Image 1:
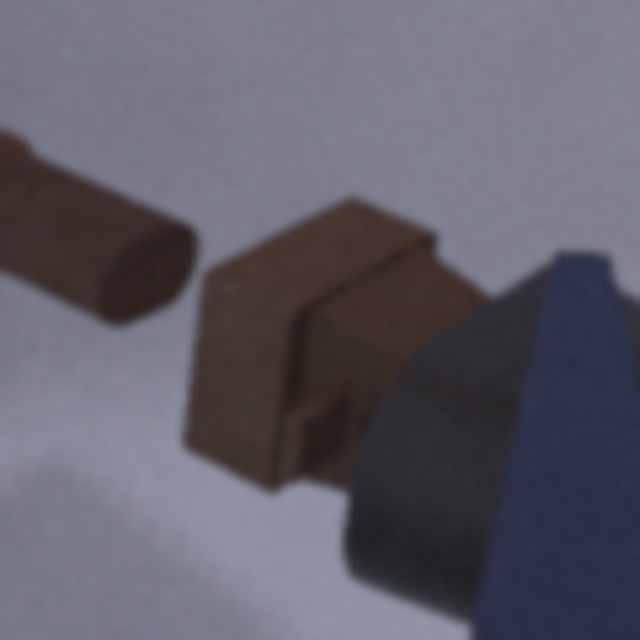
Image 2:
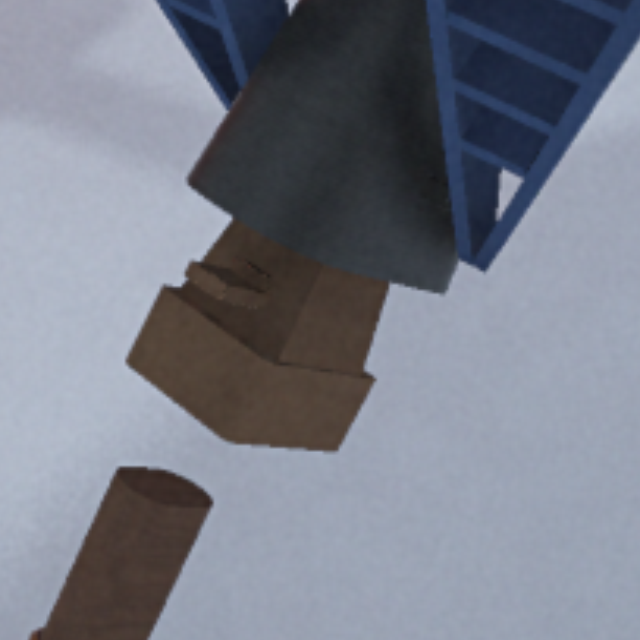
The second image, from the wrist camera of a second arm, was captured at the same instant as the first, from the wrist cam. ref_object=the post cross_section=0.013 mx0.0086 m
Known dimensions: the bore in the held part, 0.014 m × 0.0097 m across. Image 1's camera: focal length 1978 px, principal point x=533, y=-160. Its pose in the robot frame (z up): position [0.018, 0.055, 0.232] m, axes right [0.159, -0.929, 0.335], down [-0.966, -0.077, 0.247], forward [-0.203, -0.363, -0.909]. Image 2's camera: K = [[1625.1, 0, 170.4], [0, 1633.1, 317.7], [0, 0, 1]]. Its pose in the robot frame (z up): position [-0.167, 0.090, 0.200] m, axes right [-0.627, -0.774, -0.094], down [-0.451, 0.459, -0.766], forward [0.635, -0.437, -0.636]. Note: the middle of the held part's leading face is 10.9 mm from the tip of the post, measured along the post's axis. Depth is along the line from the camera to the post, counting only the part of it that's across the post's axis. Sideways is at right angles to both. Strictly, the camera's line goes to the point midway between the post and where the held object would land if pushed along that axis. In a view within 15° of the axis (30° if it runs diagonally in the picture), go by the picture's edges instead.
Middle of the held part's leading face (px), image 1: x=269, y=317
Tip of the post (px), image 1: x=151, y=274
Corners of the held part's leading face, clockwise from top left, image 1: x=199, y=269, x=354, y=190, x=330, y=358, x=177, y=454
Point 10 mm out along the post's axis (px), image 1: x=236, y=314
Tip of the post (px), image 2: x=165, y=486
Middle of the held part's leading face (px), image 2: x=232, y=408
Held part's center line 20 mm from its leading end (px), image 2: x=314, y=248
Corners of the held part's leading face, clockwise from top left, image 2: x=119, y=360, x=237, y=377, x=341, y=454, x=226, y=444
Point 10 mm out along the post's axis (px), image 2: x=201, y=408
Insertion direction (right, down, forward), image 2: [-0.40, 0.89, 0.23]
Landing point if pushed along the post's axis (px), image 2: x=192, y=492
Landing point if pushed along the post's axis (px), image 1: x=177, y=274

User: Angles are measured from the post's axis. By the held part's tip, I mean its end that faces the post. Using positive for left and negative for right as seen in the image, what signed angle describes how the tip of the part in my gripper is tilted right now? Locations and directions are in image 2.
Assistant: 2.0°

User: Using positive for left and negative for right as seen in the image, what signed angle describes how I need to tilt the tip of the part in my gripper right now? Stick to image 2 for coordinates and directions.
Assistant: -2.0°

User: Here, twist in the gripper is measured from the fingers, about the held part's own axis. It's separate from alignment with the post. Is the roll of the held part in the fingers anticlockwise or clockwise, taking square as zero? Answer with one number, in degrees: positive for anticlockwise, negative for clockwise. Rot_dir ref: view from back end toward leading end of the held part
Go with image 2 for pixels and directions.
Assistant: -14.6

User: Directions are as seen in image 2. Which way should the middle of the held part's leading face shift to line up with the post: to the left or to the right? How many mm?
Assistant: Left, 3 mm

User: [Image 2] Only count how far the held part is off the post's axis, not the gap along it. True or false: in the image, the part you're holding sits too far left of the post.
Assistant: False

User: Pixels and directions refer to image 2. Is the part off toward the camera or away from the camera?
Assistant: away from the camera
